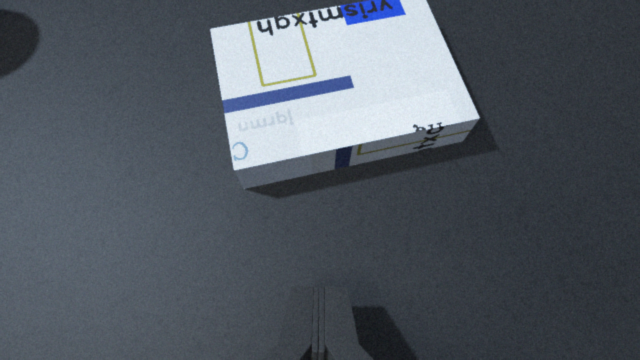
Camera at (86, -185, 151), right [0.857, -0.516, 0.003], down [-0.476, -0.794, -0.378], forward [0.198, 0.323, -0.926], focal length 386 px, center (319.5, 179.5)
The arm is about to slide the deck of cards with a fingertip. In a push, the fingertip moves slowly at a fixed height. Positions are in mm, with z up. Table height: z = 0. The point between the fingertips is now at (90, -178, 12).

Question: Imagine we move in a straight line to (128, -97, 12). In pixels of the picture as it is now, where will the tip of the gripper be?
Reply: (297, 92)

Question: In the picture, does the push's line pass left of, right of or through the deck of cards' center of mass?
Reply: Left of it

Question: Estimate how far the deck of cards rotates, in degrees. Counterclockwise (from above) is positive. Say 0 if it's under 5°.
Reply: -27

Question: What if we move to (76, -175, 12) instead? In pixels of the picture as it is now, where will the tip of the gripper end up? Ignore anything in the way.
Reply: (278, 326)

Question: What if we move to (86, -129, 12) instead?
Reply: (243, 200)

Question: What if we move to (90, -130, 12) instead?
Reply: (255, 196)

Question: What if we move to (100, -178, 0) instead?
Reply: (340, 297)
